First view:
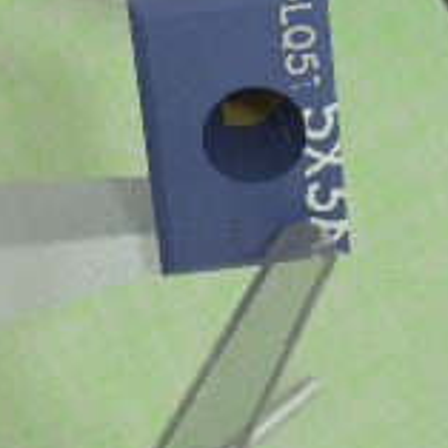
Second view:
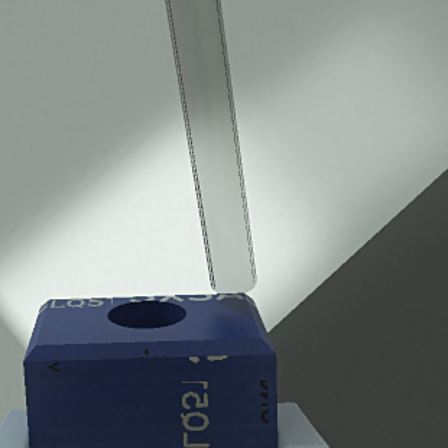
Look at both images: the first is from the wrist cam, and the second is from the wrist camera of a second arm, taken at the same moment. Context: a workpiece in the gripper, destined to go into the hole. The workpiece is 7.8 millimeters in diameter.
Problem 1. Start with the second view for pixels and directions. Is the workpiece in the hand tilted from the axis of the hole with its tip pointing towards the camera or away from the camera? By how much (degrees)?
18 degrees away

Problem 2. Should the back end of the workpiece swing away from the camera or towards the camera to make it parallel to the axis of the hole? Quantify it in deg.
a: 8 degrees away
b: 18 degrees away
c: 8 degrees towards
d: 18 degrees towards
b

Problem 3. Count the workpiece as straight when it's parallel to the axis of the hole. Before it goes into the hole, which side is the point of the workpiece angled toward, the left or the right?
It's angled toward the right.

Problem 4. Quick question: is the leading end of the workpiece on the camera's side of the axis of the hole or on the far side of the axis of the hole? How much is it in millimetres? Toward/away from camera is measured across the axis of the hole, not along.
5.5 mm to the far side

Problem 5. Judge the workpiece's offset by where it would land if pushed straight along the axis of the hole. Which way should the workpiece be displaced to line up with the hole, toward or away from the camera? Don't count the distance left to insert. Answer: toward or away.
toward

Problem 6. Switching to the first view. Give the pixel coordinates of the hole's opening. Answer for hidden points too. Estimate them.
(254, 135)

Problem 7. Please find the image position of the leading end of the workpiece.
(306, 250)

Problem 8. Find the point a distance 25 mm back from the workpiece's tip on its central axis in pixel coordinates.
(264, 328)

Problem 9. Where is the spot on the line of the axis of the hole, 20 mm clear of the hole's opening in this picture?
(274, 204)

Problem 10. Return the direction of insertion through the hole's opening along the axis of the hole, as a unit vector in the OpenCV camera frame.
[0.03, -0.33, 0.94]

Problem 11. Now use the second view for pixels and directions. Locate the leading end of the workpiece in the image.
(233, 281)

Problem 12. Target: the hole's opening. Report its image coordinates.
(146, 314)

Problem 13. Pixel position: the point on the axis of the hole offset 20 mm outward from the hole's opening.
(141, 196)

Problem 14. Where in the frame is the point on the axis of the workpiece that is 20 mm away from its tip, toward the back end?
(218, 180)

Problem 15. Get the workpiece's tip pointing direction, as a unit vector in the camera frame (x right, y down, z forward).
[0.20, 0.87, 0.45]

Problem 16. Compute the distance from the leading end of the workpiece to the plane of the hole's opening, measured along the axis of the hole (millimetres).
3.5

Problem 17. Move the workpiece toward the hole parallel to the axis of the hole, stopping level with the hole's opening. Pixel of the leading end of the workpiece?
(234, 301)

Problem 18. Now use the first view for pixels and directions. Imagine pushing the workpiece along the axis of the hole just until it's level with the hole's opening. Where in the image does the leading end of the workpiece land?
(302, 238)

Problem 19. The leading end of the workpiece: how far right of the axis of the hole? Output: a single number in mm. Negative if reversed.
2.1

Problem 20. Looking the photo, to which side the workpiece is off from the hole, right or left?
Right

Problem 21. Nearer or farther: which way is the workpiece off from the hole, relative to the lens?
Farther
